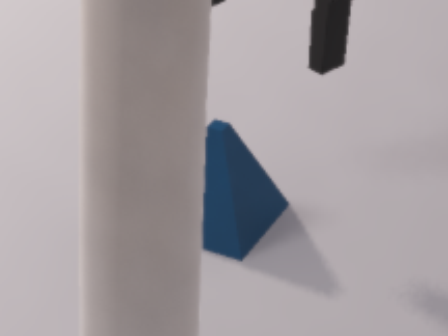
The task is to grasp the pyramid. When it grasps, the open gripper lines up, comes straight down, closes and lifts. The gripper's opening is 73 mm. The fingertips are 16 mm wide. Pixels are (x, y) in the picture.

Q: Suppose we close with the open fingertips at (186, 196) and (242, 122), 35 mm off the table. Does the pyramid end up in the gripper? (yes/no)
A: yes
